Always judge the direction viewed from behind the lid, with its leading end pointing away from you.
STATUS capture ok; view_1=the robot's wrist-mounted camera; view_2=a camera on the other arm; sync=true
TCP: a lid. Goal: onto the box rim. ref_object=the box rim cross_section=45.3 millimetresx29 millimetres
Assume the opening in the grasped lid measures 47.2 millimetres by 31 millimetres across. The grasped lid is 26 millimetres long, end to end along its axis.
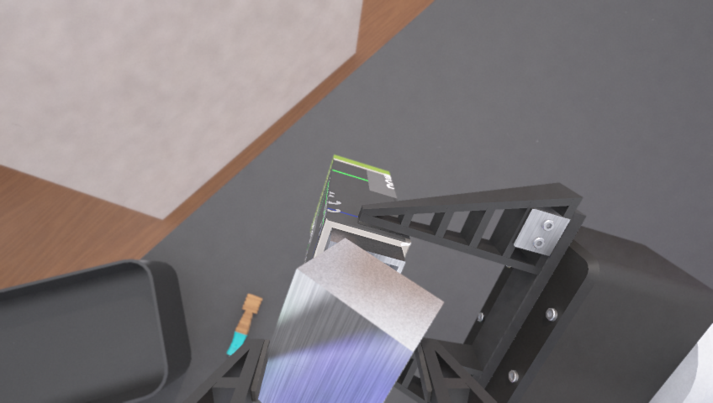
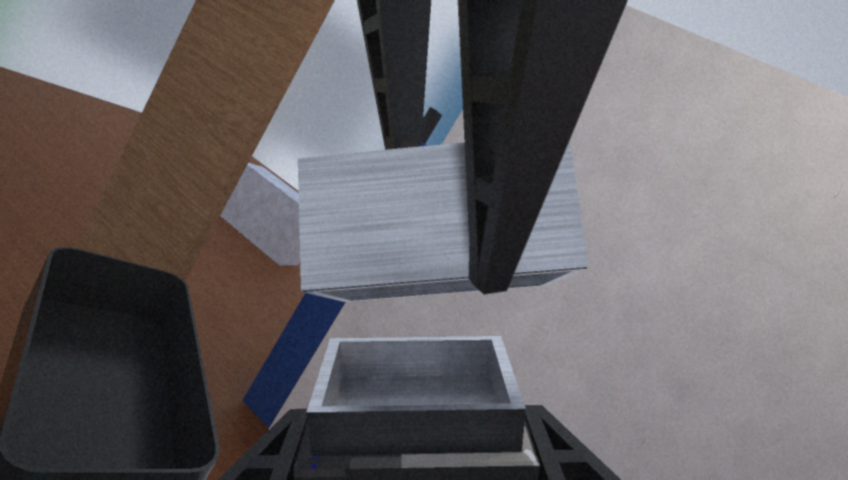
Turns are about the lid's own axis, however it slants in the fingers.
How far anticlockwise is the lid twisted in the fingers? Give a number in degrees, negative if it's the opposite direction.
-21
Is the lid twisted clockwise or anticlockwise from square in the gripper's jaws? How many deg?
Clockwise, 21 degrees
